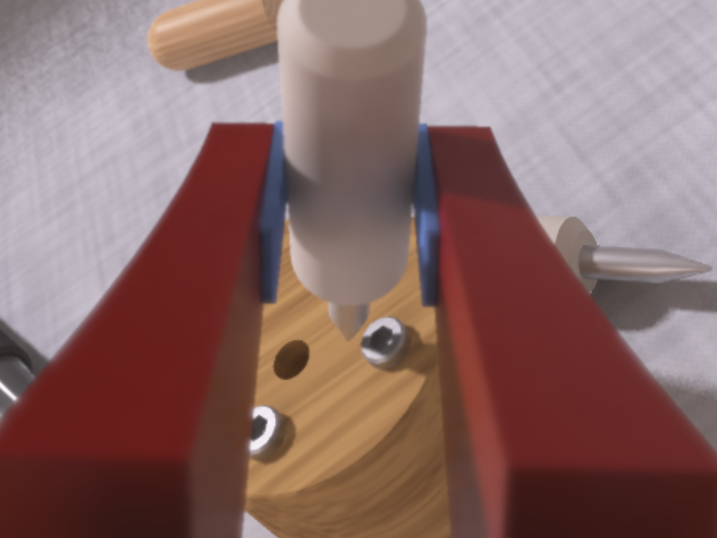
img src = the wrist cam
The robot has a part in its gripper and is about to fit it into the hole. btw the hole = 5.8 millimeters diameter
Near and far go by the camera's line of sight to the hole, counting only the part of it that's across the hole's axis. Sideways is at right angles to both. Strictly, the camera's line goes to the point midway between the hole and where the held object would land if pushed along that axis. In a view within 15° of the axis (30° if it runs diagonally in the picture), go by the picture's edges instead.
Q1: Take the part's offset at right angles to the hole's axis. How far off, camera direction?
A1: 7.4 mm too close to the camera.
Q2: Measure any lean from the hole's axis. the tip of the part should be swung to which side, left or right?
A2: right
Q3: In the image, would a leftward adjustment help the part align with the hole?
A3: Yes
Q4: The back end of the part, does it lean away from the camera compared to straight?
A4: No
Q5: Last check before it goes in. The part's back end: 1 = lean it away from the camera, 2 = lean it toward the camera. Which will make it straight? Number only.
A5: 1
